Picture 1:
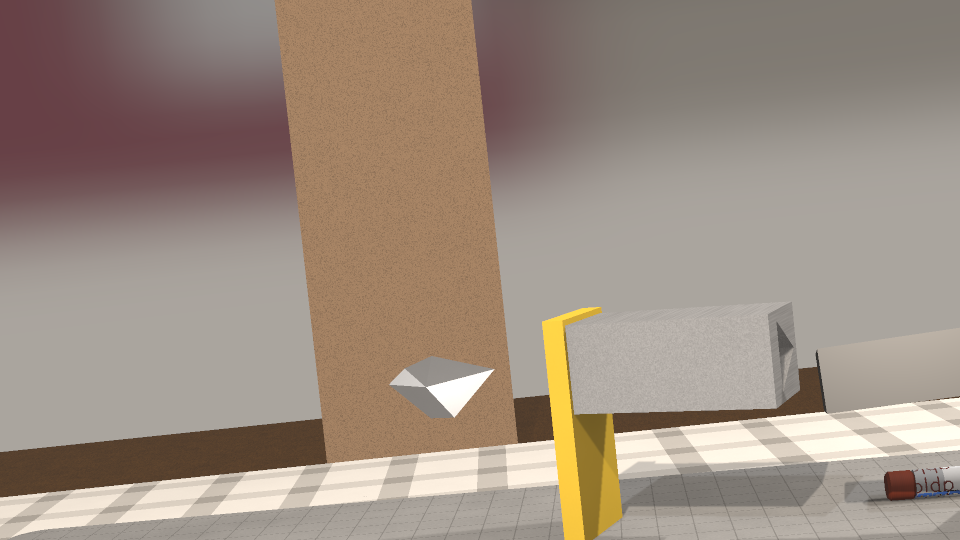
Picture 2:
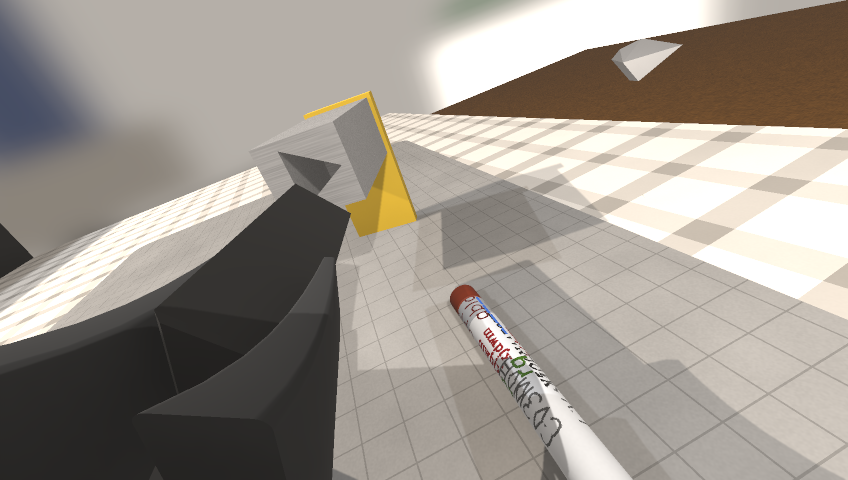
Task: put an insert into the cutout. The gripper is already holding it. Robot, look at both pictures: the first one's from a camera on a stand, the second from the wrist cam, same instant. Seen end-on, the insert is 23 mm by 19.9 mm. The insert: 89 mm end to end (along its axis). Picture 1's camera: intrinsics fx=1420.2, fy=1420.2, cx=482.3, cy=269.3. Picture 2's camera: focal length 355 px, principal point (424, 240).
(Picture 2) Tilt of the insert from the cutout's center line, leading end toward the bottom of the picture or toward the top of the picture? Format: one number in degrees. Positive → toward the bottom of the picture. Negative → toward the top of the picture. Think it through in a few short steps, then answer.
Leading end at (316, 212)
50 mm back along its center line: (281, 268)
If it were straight, that would be at (260, 290)
The difference has a component of 20.9 px toward the top of the picture
At about 3.3 px/mm, that's 20.9 / 3.3 = 6.3 mm
Its rear end leans asin(6.3 / 50) = 7° that way, so its leading end points toward the bottom of the picture
=> 7
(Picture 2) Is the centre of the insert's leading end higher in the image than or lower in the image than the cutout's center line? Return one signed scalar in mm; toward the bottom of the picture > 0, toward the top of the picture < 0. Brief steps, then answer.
Leading end at (316, 212), cutout at (308, 175)
Gap along the axis ≈ 11.5 mm
Pushed straight in, it lands at (324, 201)
Its miss has a component of 25.8 px toward the bottom of the picture
Scale that way ≈ 2.36 px/mm
Offset = 25.8 / 2.36 = 10.9 mm
=> 10.9
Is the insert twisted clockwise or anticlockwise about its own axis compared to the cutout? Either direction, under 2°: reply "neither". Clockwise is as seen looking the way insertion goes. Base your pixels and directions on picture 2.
Clockwise
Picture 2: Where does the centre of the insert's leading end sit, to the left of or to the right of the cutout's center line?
Right
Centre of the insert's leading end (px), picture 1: (821, 385)
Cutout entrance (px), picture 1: (784, 353)
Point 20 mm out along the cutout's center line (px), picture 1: (842, 350)
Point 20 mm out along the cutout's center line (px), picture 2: (290, 193)
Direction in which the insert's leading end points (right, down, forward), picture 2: [-0.10, -0.36, 0.93]
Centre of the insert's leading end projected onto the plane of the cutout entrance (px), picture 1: (788, 386)
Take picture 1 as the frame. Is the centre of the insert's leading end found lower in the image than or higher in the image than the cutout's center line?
Lower
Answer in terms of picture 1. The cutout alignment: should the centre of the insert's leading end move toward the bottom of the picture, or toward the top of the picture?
Up
